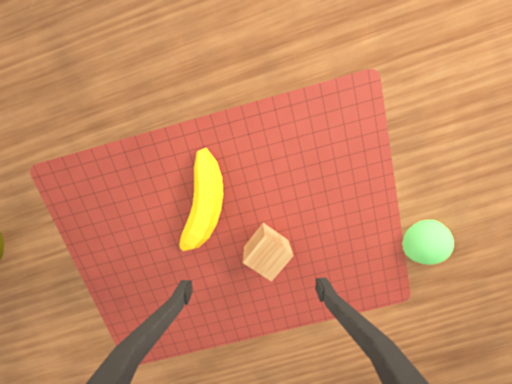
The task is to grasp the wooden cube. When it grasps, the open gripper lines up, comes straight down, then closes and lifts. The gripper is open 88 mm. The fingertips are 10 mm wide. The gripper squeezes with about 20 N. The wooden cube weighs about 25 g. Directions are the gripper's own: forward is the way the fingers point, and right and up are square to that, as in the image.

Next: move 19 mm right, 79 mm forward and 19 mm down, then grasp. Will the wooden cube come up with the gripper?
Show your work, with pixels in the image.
Open fingertips: (229, 256) and (314, 254)
Their height above the table: 18 mm
Way in: clear.
The fingers overlap it by 17 mm from their tips.
Width at the pads: 44 mm
Once gripped, the pads press on it about 15° from head-on.
Weight: about 25 g
Center of mass: (267, 250), 6 mm horizontally from the middle of where it's gripped
The pads can hold that.
Answer: Yes.
